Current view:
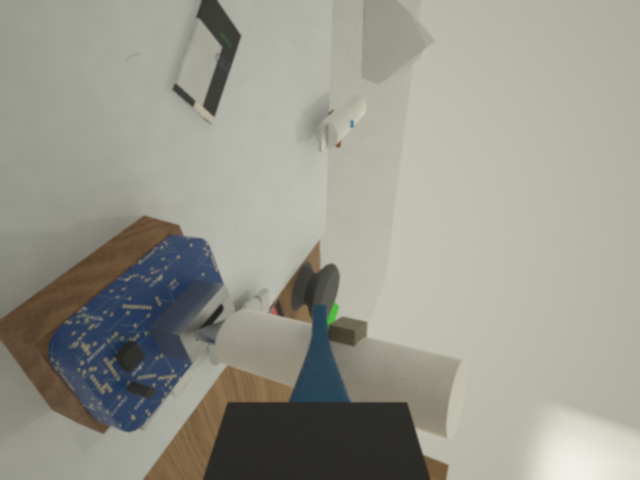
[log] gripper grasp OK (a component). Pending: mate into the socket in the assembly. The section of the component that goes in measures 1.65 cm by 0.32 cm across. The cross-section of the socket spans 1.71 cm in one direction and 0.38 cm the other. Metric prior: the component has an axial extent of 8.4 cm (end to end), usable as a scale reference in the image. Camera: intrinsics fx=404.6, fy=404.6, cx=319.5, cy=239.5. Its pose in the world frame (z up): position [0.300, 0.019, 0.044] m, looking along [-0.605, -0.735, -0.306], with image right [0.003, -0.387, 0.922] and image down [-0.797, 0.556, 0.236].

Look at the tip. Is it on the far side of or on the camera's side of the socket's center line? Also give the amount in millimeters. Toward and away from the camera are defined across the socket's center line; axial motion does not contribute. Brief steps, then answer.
Tip at (211, 328), socket at (210, 321)
Gap along the axis ≈ 2.7 mm
Pushed straight in, it lands at (205, 327)
Its miss has a component of 2.9 px towards the camera
Scale that way ≈ 1.74 px/mm
Offset = 2.9 / 1.74 = 1.7 mm
Answer: Camera's side, 1.7 mm

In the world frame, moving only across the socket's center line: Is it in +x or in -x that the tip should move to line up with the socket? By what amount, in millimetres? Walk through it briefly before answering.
Move down in the image ≈ -2.1 mm, along [-0.60, 0.79, 0.11]
Move away from the camera ≈ 1.7 mm, along [-0.78, -0.61, 0.14]
x: -2.1 × -0.6 + 1.7 × -0.78 = -0.1 mm
Answer: -x, 0.1 mm

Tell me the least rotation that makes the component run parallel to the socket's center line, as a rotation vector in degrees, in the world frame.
[5, -3, -1]

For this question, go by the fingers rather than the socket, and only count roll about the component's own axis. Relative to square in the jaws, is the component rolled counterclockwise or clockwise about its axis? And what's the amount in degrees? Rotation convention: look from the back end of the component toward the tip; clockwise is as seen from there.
Clockwise, 8°

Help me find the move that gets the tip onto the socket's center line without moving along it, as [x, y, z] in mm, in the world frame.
[0.0, -2.7, 0.0]

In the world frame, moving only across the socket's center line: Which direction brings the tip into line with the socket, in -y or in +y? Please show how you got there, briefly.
Move down in the image ≈ -2.1 mm, along [-0.60, 0.79, 0.11]
Move away from the camera ≈ 1.7 mm, along [-0.78, -0.61, 0.14]
y: -2.1 × 0.79 + 1.7 × -0.61 = -2.7 mm
Answer: -y

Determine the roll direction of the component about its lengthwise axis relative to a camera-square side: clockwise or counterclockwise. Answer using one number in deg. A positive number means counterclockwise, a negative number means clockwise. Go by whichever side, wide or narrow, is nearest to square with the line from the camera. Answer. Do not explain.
28

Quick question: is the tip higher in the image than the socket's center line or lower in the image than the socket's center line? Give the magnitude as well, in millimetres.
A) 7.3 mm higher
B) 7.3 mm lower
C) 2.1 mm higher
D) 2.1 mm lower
D

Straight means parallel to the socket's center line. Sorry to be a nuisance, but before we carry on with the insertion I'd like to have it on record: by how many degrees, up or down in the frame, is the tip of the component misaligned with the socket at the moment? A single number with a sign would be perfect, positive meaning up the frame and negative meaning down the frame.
+2°

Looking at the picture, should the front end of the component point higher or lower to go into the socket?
lower

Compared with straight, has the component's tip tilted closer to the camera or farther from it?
Farther from the camera.

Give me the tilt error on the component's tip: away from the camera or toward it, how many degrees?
Away from the camera, 6°

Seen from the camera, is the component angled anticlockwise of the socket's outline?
No

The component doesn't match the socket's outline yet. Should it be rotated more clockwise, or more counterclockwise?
It should be rotated more counterclockwise.

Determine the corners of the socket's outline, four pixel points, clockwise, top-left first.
(221, 302), (224, 309), (197, 343), (193, 335)

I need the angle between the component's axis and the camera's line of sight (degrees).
48°

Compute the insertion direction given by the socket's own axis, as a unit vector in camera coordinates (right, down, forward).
[-0.91, -0.09, 0.41]

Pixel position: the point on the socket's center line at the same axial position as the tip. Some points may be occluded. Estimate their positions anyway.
(216, 323)
